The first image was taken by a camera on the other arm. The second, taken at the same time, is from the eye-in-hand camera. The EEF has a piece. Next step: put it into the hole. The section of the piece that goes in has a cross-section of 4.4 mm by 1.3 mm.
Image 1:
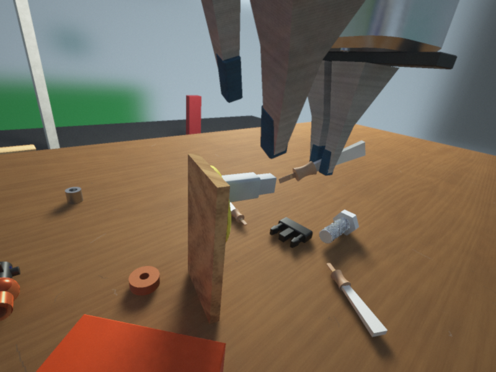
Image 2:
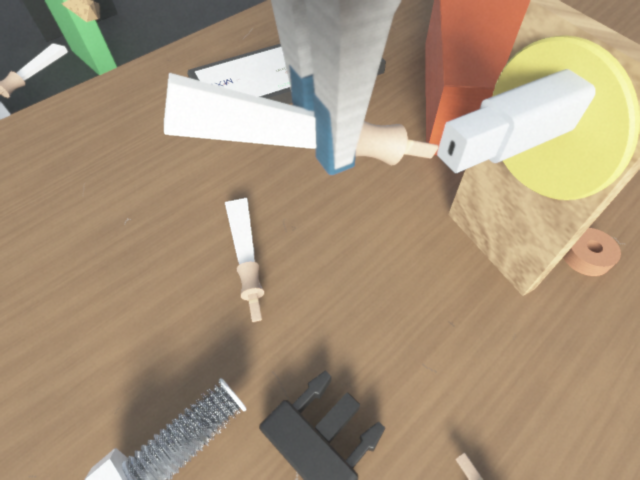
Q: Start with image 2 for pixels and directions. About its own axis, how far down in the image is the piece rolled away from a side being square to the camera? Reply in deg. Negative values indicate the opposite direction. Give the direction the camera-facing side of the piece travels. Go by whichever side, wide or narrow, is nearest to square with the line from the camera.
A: 32

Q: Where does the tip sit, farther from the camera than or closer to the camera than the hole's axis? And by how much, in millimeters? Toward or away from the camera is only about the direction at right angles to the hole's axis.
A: closer, 0.5 mm

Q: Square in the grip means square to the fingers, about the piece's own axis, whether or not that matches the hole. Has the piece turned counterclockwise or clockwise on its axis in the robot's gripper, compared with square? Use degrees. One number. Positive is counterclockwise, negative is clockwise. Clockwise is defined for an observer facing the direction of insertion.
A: -3

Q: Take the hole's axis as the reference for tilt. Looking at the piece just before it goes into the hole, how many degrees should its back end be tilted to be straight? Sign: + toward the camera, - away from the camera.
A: -11°

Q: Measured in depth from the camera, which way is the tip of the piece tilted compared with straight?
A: Away from the camera

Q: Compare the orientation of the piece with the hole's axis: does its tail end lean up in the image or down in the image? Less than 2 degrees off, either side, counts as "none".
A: up

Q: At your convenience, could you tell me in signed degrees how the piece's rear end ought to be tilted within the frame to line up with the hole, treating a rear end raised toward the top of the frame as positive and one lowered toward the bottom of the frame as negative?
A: -25°
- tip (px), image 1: (279, 181)
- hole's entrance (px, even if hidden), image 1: (272, 183)
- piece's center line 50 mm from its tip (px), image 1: (339, 157)
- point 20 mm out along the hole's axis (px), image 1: (293, 180)
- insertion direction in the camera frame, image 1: [-0.88, 0.12, -0.46]
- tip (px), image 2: (433, 151)
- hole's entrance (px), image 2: (451, 148)
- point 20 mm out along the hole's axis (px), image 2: (392, 172)
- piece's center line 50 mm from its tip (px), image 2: (263, 121)
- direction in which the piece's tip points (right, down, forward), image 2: [0.90, 0.03, 0.43]
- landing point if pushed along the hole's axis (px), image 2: (451, 144)
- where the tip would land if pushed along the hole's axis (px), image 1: (272, 182)
